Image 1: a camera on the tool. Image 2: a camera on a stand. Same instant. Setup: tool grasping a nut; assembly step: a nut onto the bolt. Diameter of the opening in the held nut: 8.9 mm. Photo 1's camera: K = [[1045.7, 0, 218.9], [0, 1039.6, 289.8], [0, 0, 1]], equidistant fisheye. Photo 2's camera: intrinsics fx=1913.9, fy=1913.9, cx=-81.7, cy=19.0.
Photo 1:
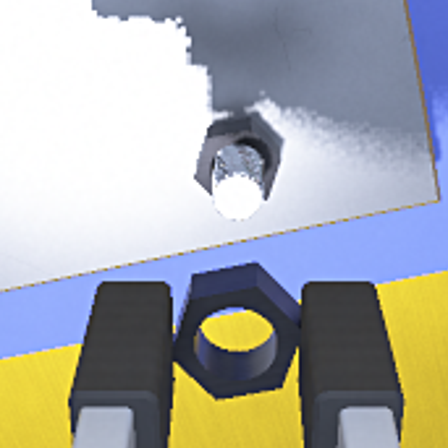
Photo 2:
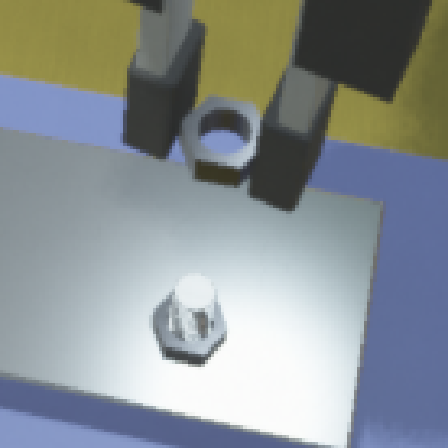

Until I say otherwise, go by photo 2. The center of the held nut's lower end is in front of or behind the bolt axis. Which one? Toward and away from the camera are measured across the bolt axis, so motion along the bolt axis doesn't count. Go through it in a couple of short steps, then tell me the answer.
Photo 2: leading end at (222, 153), bolt at (194, 291)
Photo 1: leading end at (237, 316), bolt at (237, 198)
Let g be the gap along the axis, d the offset away from photo 2's camera, and s the offset to the right in photo 2
s ≈ 1.0 mm
In photo 2 it looks 23.4 mm out along the axis: 0.44 g + 0.9 d = 23.4
In photo 1 it looks 13.5 mm out along the axis: 0.38 g - 0.89 d - 0.24 s = 13.5
Solving: g = 45.2 mm, d = 3.9 mm
So: behind
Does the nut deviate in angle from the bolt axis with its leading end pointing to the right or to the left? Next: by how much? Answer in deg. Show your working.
Leading end at (222, 153)
10 mm back along its center line: (226, 120)
If it were straight, that would be at (226, 122)
The difference has a component of 0.8 px to the left
At about 6.24 px/mm, that's 0.8 / 6.24 = 0.1 mm
Its tail end leans asin(0.1 / 10) = 1° that way, so its leading end points to the right
So: 1° right
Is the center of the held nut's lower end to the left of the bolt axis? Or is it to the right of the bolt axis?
right
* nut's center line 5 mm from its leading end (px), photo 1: (236, 337)
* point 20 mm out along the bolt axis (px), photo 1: (237, 253)
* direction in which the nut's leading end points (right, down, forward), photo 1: [0.04, -0.43, 0.90]
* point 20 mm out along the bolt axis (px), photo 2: (202, 241)
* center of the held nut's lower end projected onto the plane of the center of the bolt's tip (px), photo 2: (203, 274)
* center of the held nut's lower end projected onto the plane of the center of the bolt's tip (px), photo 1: (237, 174)
